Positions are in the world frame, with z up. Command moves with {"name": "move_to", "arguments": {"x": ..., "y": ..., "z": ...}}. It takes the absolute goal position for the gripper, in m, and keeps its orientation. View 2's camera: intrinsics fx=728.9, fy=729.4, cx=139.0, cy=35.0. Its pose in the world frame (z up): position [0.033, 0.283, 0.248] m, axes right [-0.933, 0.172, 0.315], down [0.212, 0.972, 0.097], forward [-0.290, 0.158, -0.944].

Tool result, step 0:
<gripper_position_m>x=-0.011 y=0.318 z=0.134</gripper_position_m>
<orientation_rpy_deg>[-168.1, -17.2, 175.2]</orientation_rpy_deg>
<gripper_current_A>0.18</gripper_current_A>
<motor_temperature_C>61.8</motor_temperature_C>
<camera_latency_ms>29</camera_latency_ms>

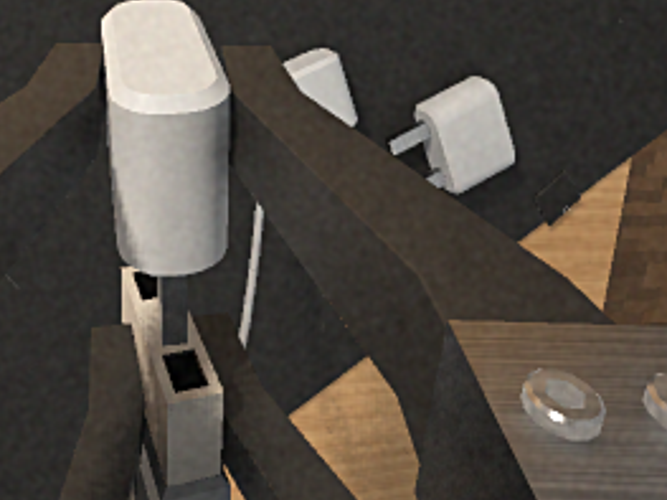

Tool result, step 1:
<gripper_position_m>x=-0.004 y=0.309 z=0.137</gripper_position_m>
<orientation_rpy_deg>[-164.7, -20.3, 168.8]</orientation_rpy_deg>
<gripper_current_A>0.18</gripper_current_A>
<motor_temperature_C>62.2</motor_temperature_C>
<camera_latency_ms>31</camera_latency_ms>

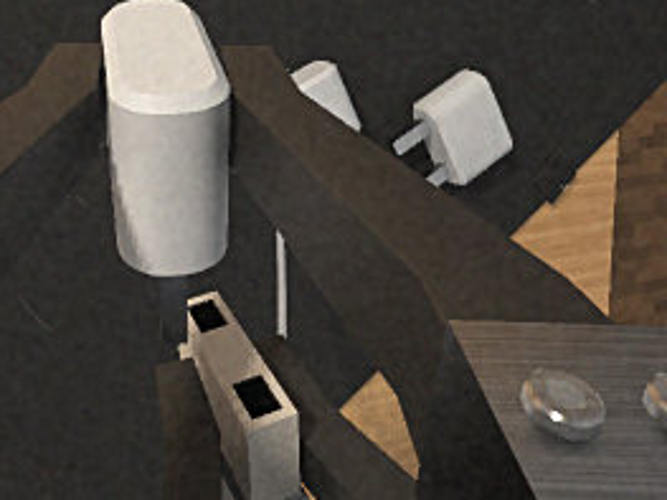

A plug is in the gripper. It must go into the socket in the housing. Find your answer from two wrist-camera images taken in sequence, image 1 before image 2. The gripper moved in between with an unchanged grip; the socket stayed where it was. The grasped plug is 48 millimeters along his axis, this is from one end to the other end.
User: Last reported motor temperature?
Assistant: 62.2 C

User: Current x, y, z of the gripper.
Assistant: x=-0.004 y=0.309 z=0.137
